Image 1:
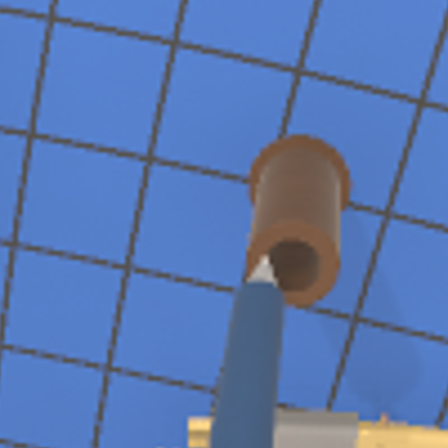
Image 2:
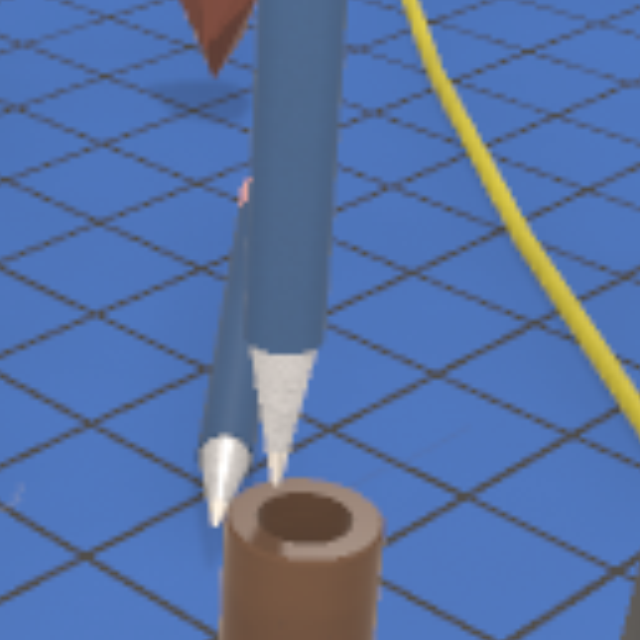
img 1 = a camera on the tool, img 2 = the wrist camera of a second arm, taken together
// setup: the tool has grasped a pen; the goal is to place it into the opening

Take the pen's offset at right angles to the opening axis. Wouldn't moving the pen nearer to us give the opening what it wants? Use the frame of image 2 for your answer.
Yes
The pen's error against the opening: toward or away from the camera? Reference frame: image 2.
Away
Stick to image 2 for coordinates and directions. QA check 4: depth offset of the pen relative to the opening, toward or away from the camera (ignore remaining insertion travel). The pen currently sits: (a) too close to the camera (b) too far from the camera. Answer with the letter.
b
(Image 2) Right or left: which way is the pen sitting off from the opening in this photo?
left
